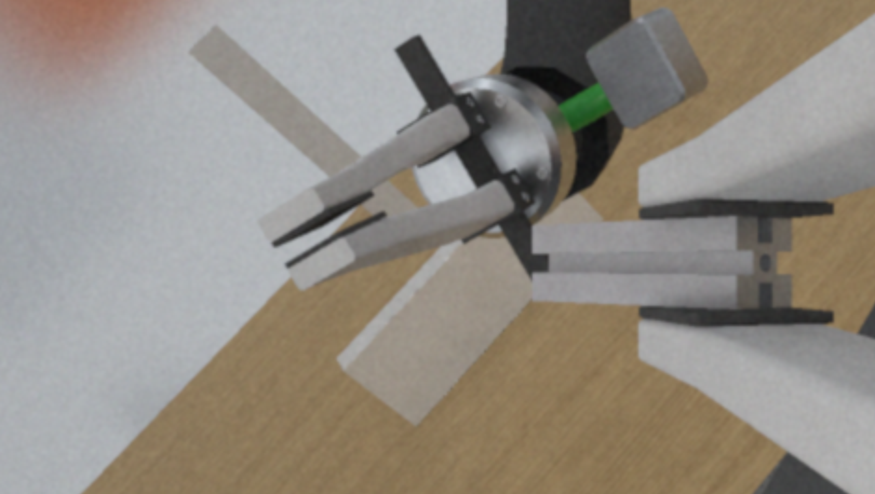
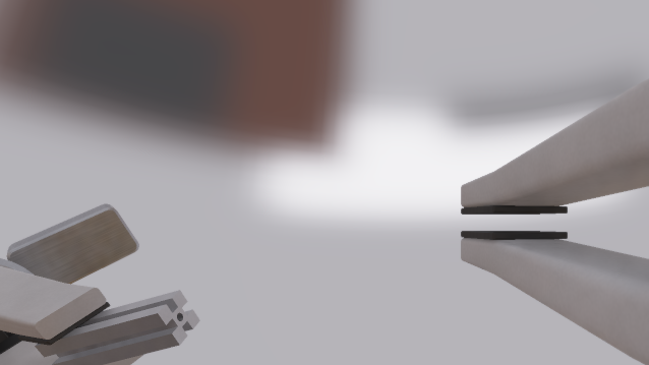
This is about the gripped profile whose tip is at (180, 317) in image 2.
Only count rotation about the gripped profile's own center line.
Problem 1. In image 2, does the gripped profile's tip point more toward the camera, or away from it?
Toward
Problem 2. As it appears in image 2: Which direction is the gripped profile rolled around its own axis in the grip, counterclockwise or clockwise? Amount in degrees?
0 degrees
